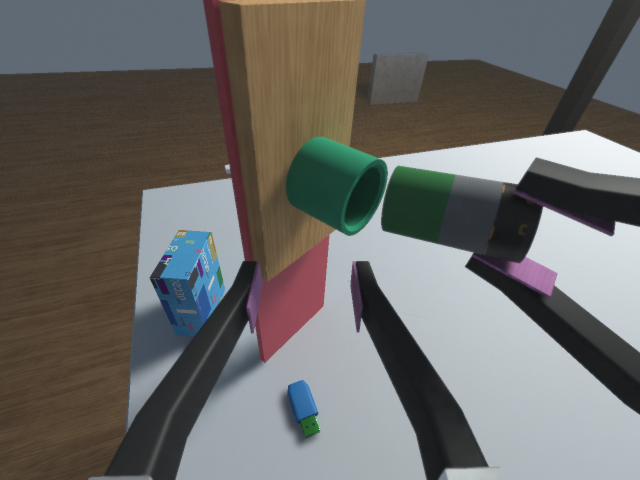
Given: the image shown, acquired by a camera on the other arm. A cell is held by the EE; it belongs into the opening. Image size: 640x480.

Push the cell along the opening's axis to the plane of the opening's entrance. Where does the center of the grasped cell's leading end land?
(367,188)

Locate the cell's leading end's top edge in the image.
(399,166)

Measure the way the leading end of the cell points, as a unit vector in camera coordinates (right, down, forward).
[-0.90, -0.25, 0.37]

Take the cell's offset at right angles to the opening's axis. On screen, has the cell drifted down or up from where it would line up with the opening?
Up

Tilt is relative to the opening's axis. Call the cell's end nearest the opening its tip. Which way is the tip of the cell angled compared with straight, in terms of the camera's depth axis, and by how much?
Toward the camera, 7°

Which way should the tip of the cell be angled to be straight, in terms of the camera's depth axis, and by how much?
Away from the camera, 7°

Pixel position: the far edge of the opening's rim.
(376,203)

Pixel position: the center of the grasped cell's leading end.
(391,199)

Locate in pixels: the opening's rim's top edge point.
(379,169)

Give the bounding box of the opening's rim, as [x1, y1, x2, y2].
[346, 168, 383, 227]

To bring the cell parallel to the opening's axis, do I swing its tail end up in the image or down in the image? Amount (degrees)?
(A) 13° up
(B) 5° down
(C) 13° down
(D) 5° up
C

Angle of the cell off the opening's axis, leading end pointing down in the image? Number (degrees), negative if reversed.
13

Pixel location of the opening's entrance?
(365,199)

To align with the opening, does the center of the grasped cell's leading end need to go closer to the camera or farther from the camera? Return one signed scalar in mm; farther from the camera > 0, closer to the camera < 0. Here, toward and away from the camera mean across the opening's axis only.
4.2

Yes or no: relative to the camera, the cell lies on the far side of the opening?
No
